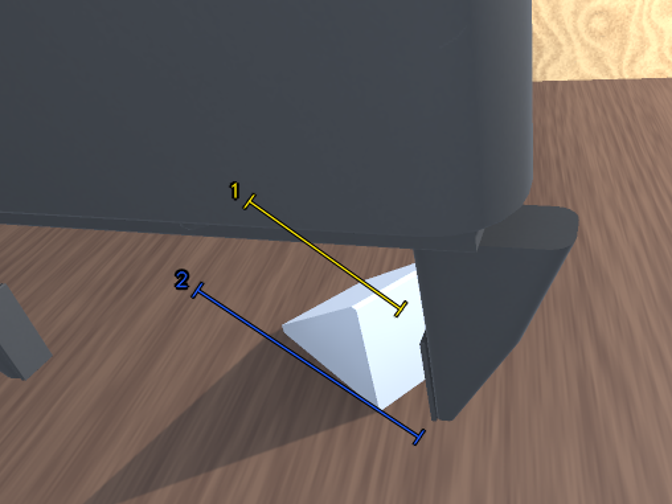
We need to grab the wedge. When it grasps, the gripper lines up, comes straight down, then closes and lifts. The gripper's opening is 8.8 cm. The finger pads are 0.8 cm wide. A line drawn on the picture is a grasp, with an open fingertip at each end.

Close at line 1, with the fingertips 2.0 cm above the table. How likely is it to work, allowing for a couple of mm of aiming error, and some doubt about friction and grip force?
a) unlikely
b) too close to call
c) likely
a
